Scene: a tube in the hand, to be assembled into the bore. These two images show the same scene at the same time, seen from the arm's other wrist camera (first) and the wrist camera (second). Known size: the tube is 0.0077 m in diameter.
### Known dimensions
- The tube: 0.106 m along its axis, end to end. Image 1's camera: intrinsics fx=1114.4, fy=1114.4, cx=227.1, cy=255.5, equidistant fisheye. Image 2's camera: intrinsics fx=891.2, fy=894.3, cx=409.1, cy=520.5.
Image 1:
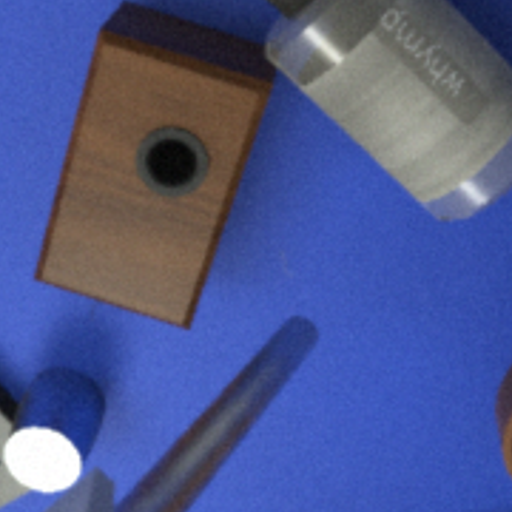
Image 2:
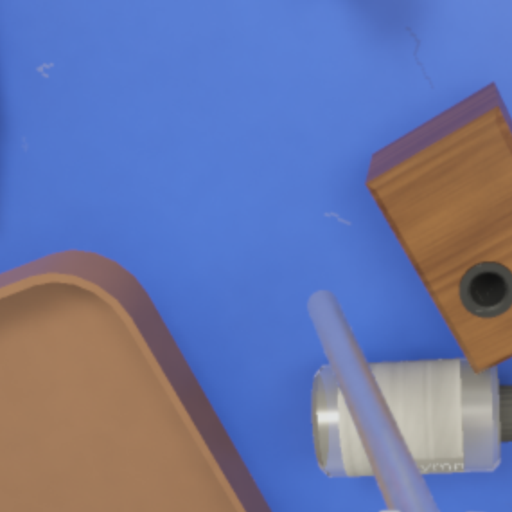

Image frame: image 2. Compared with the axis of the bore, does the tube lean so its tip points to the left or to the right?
left
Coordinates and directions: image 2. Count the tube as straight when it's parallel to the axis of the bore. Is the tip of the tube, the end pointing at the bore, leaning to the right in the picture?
No
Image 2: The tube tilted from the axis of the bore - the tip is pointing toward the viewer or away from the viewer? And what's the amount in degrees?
away, 2 deg
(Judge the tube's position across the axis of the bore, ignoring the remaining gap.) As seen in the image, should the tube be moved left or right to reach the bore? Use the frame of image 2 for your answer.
Right
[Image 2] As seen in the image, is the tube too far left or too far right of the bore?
Too far left
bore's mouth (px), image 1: (171, 163)
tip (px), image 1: (299, 334)
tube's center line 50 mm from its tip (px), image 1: (223, 425)
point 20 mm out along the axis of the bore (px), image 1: (155, 202)
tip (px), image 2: (323, 305)
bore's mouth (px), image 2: (488, 291)
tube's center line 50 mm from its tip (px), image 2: (367, 405)
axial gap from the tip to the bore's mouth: 12.6 mm
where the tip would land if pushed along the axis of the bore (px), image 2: (328, 284)
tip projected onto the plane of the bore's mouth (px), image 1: (302, 304)
